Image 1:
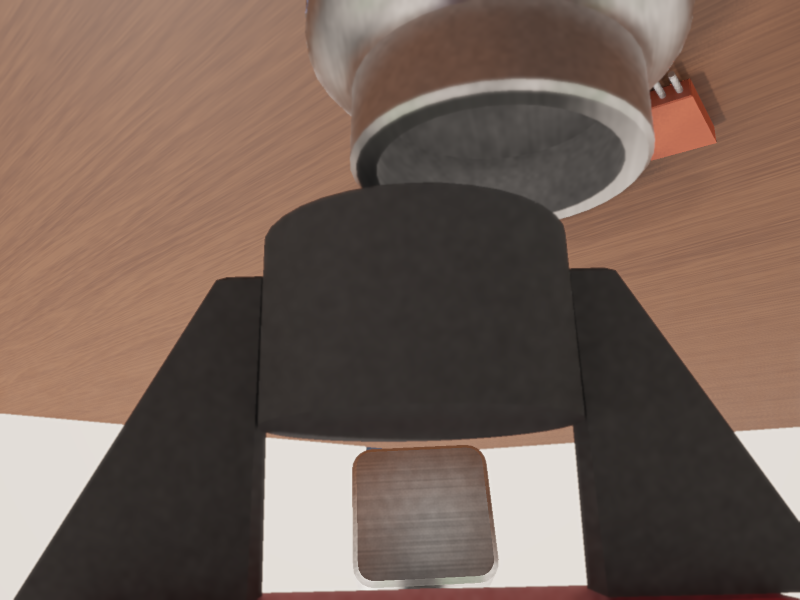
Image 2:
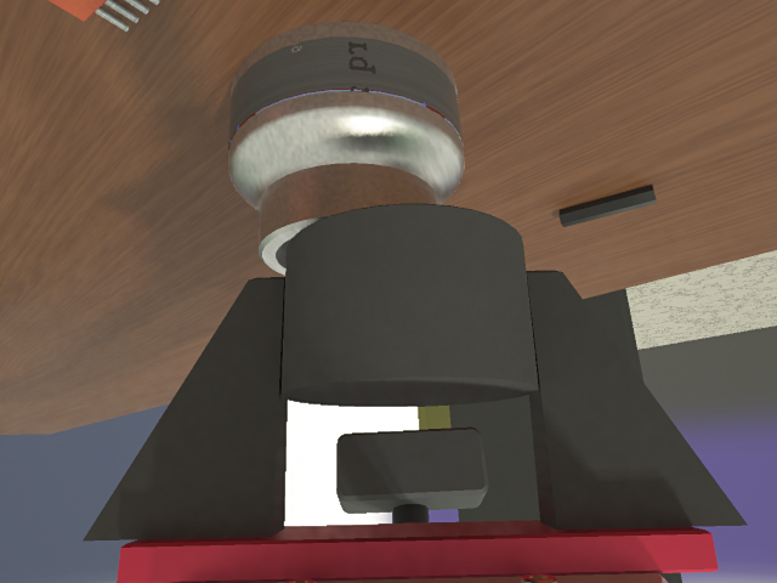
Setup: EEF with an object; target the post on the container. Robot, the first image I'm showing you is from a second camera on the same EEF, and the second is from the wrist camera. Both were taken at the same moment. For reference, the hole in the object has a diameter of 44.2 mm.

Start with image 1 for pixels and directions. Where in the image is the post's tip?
(498,173)

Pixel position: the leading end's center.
(414,248)

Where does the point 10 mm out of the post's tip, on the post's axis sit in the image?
(500,237)

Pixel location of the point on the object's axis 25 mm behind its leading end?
(419,403)

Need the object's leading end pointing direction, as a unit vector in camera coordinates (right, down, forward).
[-0.02, -0.95, 0.30]

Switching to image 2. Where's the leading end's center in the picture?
(404,255)

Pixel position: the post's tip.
(351,257)

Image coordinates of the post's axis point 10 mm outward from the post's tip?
(352,297)

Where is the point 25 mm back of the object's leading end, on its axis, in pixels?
(408,377)

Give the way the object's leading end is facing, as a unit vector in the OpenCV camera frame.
[-0.02, -0.95, 0.30]

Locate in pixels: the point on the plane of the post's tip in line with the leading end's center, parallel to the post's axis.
(402,228)

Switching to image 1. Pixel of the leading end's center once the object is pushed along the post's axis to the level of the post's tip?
(414,215)

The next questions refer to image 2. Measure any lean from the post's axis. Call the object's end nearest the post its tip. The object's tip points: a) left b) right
b

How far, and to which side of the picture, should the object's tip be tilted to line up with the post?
2° to the left

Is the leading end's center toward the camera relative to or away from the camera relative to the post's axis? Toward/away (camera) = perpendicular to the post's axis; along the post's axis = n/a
Toward

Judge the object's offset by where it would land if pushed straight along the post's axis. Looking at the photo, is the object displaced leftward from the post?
No

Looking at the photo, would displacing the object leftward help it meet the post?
Yes

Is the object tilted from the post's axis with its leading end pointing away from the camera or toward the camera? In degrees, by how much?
0°

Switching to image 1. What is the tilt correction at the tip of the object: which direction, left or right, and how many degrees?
Right, 2°

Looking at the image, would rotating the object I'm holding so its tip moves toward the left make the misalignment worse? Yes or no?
Yes
